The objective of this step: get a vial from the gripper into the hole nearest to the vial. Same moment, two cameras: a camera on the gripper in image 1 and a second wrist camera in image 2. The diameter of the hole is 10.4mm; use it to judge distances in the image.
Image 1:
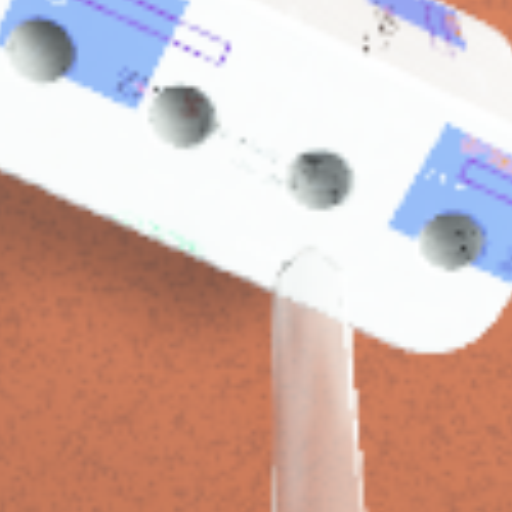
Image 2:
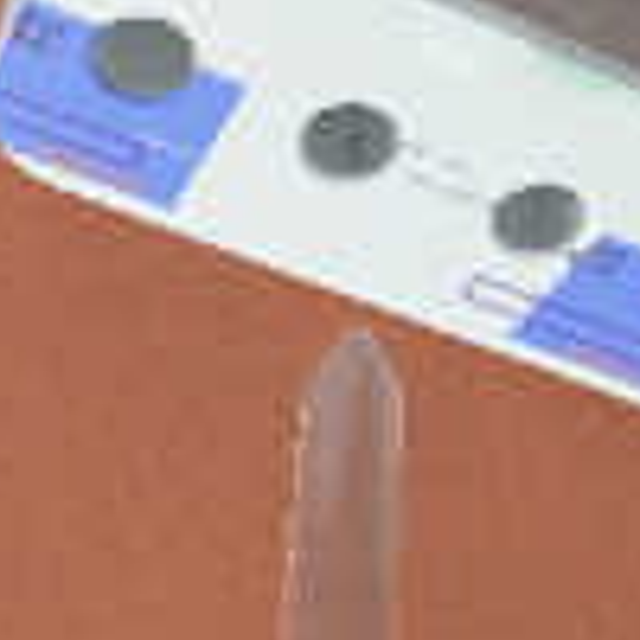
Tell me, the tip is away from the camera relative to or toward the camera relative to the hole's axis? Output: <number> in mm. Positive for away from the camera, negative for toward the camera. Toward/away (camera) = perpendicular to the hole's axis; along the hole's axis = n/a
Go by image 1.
-0.9
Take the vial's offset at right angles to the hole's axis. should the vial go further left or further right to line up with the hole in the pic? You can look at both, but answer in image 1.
further right
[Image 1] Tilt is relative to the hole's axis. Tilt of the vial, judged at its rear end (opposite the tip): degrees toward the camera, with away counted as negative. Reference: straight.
-2°
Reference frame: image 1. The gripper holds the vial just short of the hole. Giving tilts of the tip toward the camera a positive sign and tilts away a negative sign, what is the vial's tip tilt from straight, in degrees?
+2°
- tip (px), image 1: x=309, y=252
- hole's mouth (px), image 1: x=318, y=182
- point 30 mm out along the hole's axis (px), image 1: x=316, y=275
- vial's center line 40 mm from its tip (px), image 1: x=315, y=433
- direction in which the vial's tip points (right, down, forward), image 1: [-0.03, -0.37, 0.93]
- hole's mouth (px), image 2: x=351, y=145
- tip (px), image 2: x=358, y=331
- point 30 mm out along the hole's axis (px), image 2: x=346, y=363
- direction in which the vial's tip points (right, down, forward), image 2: [0.08, -0.76, 0.64]
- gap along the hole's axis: 25.2 mm
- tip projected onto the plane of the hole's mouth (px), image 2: x=361, y=152
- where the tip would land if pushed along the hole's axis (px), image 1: x=311, y=176
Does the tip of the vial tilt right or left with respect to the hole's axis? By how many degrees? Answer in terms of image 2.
right, 2 degrees
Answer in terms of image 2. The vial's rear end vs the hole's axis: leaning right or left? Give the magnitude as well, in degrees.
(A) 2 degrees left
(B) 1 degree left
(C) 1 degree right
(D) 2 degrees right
A
